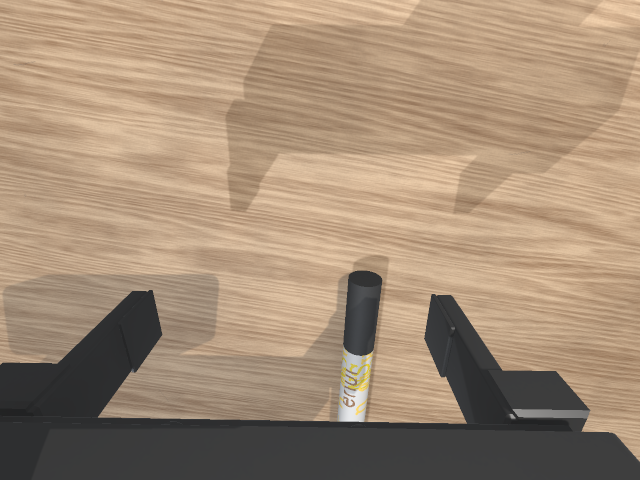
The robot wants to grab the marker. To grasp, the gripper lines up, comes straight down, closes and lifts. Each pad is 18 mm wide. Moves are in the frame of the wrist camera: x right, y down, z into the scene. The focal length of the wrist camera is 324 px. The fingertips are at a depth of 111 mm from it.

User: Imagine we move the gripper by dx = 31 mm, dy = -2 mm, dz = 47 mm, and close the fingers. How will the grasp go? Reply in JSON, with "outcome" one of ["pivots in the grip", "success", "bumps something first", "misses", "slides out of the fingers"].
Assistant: {"outcome": "success"}

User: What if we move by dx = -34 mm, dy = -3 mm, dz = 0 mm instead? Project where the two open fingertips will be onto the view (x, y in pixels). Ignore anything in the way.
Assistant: (60, 303) and (329, 307)

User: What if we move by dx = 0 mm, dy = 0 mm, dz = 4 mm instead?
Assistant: (163, 310) and (423, 314)
